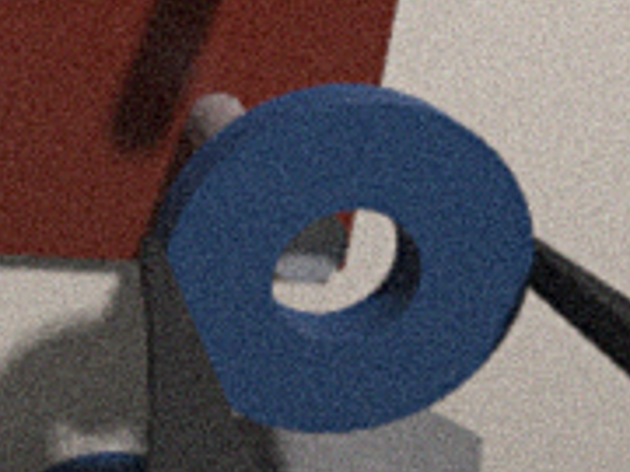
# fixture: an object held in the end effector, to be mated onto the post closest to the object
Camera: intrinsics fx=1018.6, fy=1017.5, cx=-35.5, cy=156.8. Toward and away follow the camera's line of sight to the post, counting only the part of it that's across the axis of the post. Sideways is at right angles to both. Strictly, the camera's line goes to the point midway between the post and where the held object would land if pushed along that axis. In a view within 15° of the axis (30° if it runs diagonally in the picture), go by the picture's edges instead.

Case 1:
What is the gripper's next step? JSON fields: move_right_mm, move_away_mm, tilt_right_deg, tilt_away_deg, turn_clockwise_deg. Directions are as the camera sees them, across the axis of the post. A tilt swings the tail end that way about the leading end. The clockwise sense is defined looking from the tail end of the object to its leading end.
{"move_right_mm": -1.6, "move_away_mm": -1.4, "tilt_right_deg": 0, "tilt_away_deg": 0, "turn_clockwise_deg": 0}
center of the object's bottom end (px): [325, 250]
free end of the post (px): [308, 247]
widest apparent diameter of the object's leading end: 358 px
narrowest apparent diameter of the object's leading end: 305 px
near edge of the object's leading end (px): [228, 122]
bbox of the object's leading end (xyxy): [151, 83, 501, 399]
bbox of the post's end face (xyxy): [268, 210, 348, 282]
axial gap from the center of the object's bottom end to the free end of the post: 1.1 mm
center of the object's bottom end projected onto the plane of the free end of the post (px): [323, 247]
